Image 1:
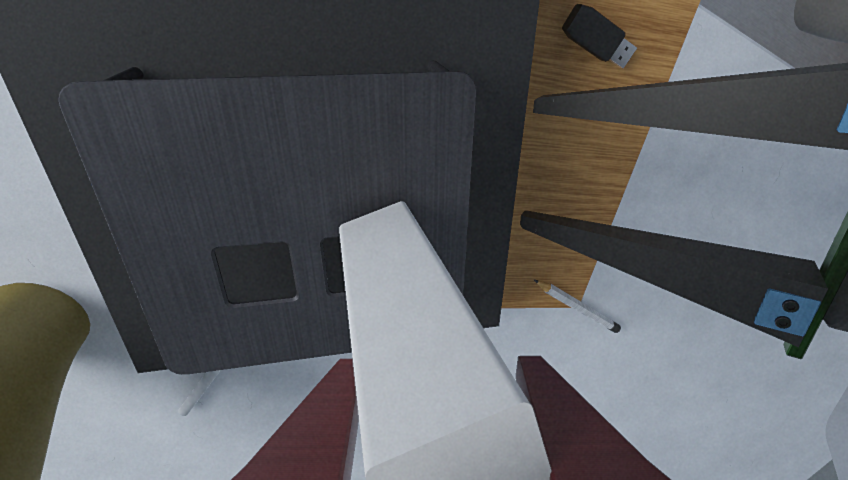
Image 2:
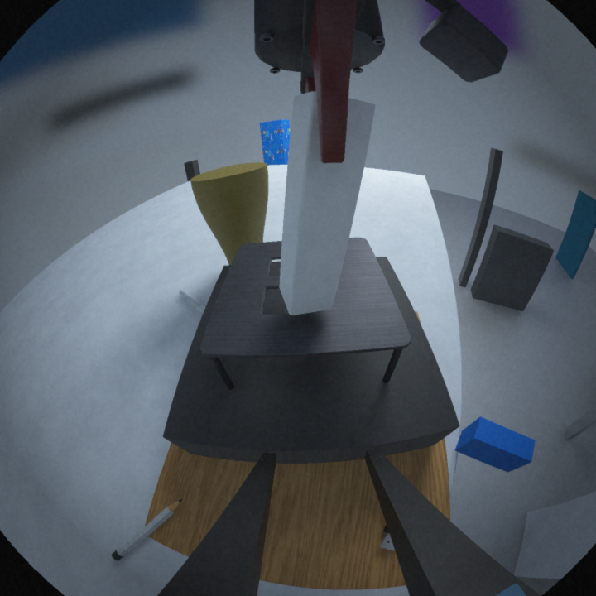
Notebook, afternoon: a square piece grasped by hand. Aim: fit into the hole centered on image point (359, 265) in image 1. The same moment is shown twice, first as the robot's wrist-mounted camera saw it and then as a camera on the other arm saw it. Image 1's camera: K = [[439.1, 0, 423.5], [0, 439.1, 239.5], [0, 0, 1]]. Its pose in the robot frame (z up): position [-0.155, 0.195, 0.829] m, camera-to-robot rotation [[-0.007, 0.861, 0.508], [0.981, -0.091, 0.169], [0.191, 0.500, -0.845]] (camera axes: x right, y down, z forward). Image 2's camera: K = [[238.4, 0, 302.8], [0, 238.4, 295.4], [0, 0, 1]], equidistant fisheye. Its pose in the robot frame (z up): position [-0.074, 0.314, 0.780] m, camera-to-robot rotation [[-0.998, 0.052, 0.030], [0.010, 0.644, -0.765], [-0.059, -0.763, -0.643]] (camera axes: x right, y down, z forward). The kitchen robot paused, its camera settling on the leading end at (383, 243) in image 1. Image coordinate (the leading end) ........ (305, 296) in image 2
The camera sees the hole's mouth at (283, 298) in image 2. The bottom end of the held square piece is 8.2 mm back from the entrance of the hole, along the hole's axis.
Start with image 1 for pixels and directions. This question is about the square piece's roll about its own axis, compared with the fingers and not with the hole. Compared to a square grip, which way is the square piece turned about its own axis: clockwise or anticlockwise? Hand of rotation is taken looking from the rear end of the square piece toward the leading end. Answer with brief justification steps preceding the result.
Across its leading end, its midline runs from (351, 256) to (415, 230)
Square in the fingers, that would run from (348, 246) to (417, 240)
So it's rolled about 18° anticlockwise
So: Anticlockwise

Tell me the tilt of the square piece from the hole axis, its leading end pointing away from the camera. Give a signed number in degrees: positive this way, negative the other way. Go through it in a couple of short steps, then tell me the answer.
If it were straight, the square piece would be seen about 31° from end-on
It's seen about 22° from end-on
Its rear end leans 31 - 22 = 9° nearer to the camera, so its leading end points further from the camera
So: 9

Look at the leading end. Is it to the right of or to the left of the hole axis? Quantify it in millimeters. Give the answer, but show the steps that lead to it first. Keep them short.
Leading end at (383, 243), hole at (359, 265)
Gap along the axis ≈ 8.2 mm
Pushed straight in, it lands at (381, 232)
Its miss has a component of 27.1 px to the right
Scale that way ≈ 2.58 px/mm
Offset = 27.1 / 2.58 = 10.5 mm
So: Right, 10.5 mm

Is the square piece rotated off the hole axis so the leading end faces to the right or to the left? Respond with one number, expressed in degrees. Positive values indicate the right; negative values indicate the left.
-2

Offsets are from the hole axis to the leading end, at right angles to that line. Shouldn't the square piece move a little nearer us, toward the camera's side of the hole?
No

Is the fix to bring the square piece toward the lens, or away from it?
Away from the lens, 13.1 mm.

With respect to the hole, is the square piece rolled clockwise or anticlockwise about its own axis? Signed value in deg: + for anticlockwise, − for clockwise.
17

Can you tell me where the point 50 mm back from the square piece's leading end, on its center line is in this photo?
(407, 311)

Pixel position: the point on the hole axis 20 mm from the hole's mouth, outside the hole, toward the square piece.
(363, 295)

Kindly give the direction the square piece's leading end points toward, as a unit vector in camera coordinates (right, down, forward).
[-0.21, -0.35, 0.91]

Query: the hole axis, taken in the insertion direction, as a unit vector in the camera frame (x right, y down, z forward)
[-0.19, -0.50, 0.84]

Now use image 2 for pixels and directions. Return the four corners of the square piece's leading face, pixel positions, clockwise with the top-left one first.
(278, 285), (317, 281), (333, 308), (289, 315)

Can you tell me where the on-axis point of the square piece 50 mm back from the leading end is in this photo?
(316, 216)

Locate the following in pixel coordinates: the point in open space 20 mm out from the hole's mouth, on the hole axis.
(280, 272)

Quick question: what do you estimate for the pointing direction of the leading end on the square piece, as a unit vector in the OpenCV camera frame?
[-0.10, 0.75, 0.66]

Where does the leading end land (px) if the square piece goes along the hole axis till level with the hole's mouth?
(305, 307)
